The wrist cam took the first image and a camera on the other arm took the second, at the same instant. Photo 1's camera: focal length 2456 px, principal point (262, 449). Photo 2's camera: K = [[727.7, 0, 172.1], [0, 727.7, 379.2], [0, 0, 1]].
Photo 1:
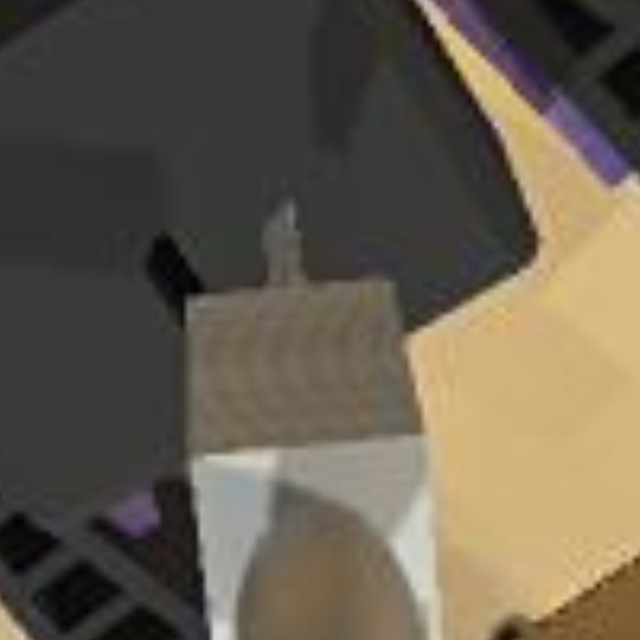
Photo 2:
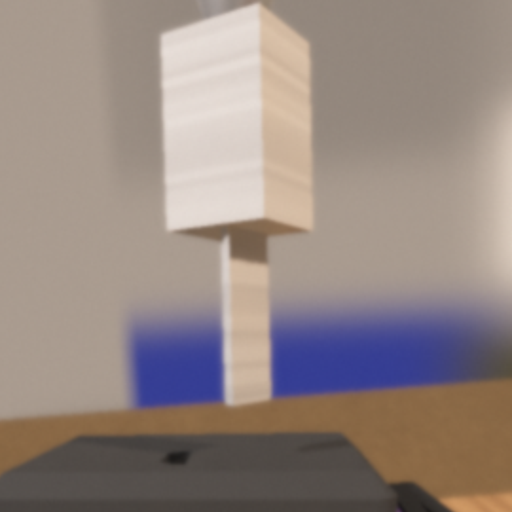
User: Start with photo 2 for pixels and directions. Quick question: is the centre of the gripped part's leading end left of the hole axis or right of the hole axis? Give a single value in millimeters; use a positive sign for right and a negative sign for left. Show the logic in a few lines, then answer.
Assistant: Tip at (245, 402), hole at (176, 457)
Gap along the axis ≈ 5.1 mm
Pushed straight in, it lands at (247, 455)
Its miss has a component of 70.5 px right
Scale that way ≈ 10.52 px/mm
Offset = 70.5 / 10.52 = 6.7 mm
So: 6.7

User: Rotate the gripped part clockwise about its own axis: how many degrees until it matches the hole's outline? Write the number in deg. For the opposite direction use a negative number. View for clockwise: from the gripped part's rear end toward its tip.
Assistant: -27
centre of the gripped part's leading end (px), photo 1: (282, 263)
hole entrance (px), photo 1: (188, 300)
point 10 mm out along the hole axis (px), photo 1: (190, 371)
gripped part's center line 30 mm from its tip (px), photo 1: (313, 513)
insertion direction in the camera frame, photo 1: [-0.04, -0.44, 0.90]
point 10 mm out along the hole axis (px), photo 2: (173, 352)
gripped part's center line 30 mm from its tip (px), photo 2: (237, 80)
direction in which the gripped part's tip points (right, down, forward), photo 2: [0.03, 1.00, 0.05]
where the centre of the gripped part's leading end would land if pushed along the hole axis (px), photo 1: (278, 230)

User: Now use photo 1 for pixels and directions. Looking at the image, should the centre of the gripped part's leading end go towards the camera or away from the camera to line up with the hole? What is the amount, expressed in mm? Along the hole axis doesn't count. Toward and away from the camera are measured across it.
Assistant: away, 3.9 mm

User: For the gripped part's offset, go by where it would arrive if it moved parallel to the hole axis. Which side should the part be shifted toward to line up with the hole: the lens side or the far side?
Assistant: the far side

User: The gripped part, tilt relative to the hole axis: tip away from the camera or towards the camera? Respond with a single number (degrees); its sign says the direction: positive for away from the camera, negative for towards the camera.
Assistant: 0
